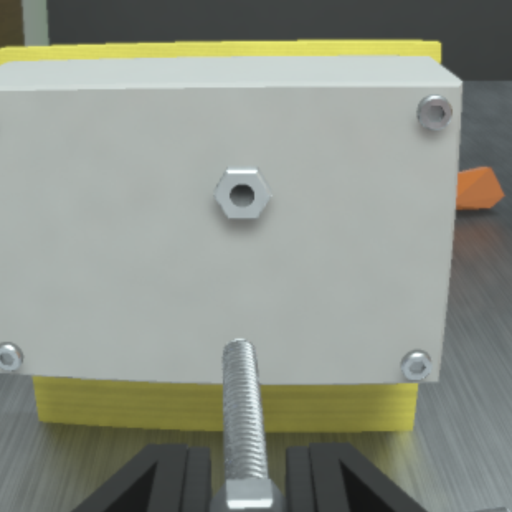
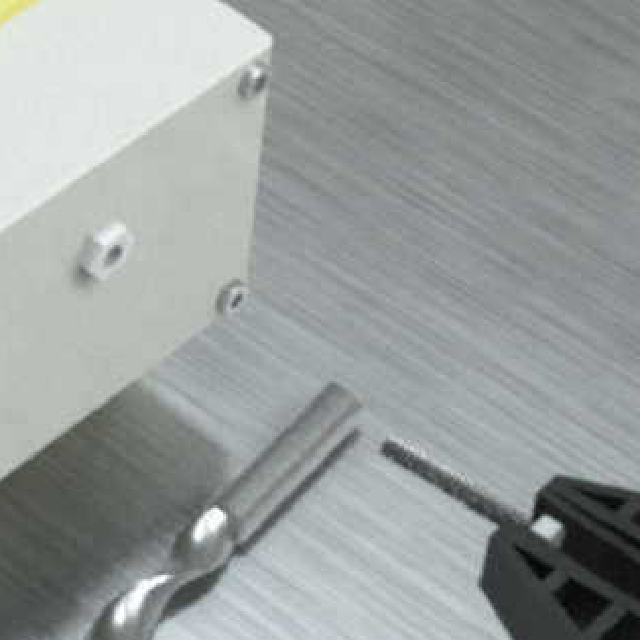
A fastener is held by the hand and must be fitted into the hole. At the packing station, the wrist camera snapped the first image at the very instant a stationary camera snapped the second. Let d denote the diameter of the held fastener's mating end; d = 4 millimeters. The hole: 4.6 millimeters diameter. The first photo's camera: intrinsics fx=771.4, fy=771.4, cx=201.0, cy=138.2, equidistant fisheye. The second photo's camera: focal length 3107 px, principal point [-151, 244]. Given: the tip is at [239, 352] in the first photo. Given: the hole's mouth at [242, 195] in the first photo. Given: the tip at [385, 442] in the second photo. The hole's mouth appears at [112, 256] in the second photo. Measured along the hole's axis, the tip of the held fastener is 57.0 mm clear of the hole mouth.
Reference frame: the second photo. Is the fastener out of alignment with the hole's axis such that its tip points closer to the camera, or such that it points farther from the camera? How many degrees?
Closer, 1.4 degrees

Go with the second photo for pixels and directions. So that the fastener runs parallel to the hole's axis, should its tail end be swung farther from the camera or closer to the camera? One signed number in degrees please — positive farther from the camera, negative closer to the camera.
-1.4

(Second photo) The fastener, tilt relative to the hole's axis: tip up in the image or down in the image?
Down

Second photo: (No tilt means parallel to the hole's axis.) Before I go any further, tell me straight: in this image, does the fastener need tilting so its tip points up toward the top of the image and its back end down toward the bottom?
Yes

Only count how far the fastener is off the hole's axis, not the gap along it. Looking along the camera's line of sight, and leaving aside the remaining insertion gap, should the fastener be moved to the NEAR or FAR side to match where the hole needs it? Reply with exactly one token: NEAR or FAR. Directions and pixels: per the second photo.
NEAR

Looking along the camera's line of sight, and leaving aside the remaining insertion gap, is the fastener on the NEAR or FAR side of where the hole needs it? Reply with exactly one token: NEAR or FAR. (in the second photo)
FAR

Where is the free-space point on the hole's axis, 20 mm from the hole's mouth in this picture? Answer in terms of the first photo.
[236, 235]

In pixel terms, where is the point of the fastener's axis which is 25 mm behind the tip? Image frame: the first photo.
[247, 486]

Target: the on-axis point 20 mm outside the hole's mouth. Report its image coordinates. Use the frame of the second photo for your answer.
[201, 321]

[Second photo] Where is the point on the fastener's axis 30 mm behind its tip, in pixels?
[547, 542]

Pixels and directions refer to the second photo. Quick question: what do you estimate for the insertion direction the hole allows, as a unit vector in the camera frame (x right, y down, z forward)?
[-0.67, -0.53, 0.52]

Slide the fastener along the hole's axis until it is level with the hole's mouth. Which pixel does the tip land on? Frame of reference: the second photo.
[122, 249]

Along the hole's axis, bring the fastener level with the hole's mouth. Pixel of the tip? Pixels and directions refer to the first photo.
[254, 195]
